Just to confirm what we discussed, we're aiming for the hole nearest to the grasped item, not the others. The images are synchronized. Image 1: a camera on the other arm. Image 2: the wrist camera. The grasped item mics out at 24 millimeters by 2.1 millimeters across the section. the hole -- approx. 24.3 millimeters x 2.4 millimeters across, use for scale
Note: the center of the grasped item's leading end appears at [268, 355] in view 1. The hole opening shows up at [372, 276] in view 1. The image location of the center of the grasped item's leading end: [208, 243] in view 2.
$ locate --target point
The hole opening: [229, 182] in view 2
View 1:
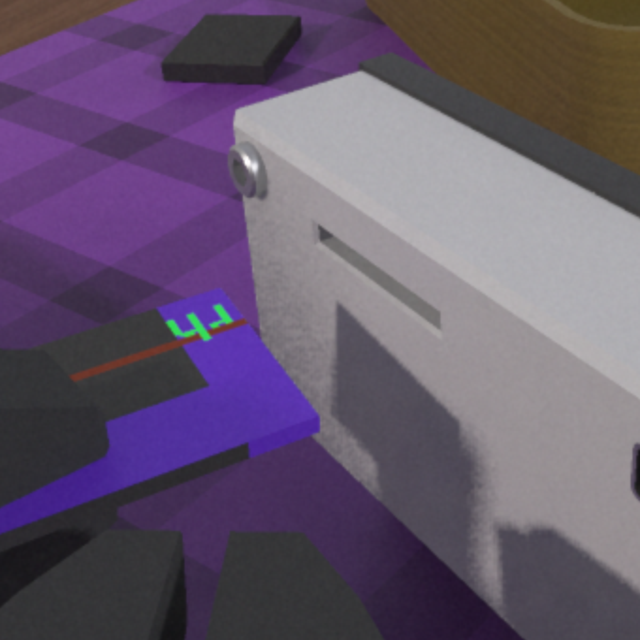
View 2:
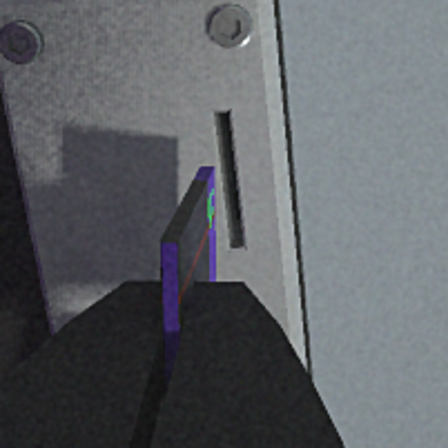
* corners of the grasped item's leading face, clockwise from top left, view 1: [221, 287], [320, 415], [321, 431], [223, 302]
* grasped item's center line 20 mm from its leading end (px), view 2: [188, 297]
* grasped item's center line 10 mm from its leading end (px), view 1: [177, 386]
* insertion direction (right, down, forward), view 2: [0.02, -0.33, 0.94]
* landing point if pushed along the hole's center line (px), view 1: [391, 304]
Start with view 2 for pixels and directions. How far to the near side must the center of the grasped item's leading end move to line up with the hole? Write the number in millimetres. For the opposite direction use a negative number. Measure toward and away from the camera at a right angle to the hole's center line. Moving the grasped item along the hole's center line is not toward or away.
+4.0
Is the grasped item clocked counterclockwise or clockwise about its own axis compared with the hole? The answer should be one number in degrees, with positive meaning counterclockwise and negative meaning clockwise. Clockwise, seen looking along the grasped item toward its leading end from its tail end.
-5
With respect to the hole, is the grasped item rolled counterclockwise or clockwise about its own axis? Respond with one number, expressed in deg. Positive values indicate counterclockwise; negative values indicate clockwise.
-5
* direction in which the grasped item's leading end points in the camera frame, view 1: [0.88, -0.31, 0.36]
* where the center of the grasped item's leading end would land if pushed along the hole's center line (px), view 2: [220, 203]
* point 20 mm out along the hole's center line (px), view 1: [210, 340]
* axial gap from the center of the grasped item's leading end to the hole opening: 15.4 mm
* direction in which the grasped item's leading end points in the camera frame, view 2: [0.03, -0.25, 0.97]
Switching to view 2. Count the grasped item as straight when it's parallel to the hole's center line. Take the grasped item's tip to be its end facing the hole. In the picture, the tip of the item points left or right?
right
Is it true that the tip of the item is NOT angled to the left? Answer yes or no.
yes
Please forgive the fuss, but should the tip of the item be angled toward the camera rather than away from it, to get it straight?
Yes
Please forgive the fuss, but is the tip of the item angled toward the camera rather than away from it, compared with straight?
No
